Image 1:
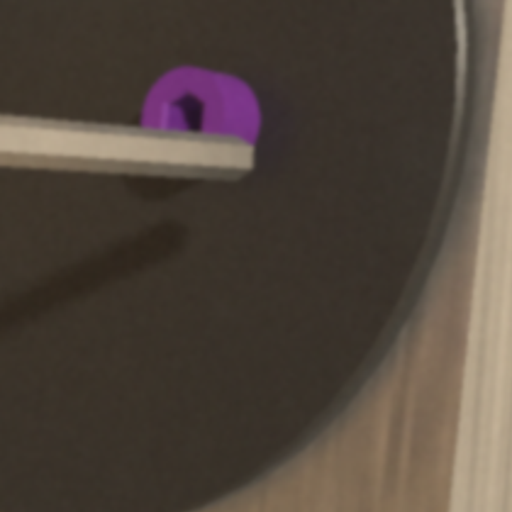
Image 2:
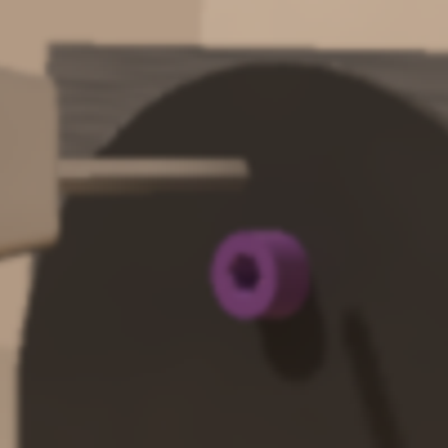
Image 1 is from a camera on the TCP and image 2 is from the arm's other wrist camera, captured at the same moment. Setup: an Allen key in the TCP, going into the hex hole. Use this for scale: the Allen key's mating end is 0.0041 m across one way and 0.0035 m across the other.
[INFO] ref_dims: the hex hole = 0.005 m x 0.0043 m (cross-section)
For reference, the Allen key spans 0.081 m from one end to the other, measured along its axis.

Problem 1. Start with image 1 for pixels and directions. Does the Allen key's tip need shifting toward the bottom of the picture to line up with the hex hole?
No

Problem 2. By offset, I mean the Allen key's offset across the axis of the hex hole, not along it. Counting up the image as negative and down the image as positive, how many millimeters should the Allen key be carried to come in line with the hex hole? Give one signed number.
-2.9 mm

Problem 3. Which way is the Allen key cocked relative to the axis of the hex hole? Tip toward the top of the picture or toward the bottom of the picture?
Up

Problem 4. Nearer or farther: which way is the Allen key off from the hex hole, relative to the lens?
Nearer

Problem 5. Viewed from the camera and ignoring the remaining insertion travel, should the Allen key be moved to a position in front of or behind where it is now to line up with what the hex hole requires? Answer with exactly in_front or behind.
behind
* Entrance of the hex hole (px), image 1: x=182, y=117
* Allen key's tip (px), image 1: x=238, y=158
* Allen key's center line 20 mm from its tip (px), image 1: x=91, y=147
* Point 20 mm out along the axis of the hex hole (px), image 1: x=50, y=92
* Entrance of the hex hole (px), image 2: x=243, y=275
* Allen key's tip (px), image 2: x=236, y=174
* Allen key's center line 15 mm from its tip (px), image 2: x=144, y=175
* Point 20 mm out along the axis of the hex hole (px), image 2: x=118, y=276
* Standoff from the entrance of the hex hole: 7.1 mm
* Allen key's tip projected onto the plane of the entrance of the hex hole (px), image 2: x=279, y=176
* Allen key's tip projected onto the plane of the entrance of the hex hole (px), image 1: x=282, y=166

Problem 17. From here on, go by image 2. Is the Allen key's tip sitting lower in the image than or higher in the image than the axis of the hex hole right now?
Higher

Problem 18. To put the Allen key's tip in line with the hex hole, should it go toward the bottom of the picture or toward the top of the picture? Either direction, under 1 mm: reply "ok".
Down

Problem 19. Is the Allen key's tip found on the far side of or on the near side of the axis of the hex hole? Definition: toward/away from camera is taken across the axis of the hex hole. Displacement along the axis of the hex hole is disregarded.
Near side

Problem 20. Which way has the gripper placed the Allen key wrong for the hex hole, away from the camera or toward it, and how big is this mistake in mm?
Toward the camera, 5.5 mm.
